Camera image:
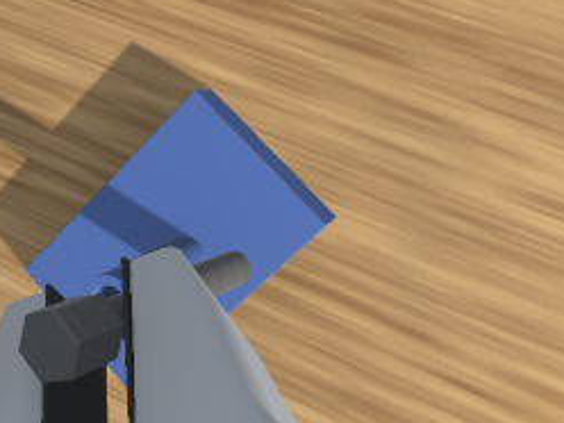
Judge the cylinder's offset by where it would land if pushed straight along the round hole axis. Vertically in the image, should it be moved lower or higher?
Lower

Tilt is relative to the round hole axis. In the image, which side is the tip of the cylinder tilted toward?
Right

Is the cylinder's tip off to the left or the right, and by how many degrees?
The right, 11°

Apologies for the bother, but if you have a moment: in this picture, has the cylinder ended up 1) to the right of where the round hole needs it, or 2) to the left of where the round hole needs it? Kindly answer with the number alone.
1

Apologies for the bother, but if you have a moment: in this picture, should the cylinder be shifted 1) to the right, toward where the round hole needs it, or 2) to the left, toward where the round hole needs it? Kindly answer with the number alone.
2

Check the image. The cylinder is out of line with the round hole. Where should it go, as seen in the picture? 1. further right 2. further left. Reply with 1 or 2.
2
